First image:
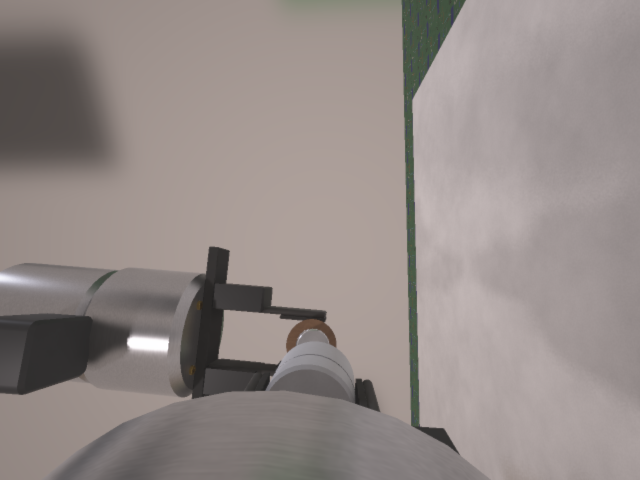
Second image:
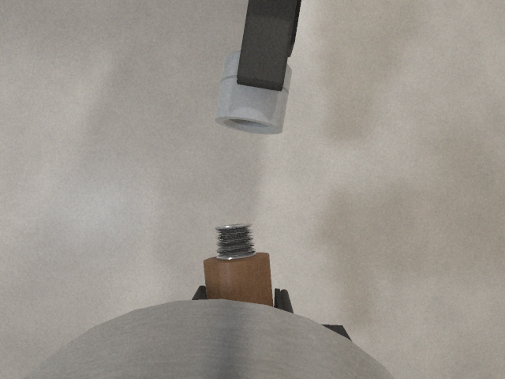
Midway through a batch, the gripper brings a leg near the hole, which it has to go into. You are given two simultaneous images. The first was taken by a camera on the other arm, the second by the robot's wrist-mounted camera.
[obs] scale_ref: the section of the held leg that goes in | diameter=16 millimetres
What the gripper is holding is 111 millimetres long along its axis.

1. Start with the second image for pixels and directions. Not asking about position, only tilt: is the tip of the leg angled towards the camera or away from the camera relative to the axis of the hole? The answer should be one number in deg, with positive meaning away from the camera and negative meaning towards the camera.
+9
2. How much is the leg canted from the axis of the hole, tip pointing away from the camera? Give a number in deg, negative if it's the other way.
+9
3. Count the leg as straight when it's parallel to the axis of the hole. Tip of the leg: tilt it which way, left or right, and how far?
14° to the right
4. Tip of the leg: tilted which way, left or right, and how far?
14° to the left
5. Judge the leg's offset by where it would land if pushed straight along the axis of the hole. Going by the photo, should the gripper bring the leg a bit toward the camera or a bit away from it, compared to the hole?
A bit away from the camera, 4 mm.
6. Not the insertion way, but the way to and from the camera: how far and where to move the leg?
4 mm farther from the camera
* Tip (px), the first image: [313, 346]
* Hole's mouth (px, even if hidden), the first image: [315, 380]
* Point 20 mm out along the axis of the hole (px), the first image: [319, 360]
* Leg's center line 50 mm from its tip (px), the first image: [307, 342]
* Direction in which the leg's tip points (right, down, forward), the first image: [0.09, -0.23, -0.97]
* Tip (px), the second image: [233, 224]
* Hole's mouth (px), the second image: [248, 126]
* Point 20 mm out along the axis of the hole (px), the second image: [241, 175]
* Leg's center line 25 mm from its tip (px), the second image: [239, 289]
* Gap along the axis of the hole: 39 mm
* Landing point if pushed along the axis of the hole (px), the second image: [249, 124]
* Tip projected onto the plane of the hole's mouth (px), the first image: [302, 379]
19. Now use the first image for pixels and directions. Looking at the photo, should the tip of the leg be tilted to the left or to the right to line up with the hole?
To the left.
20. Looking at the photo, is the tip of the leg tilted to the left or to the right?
To the right.
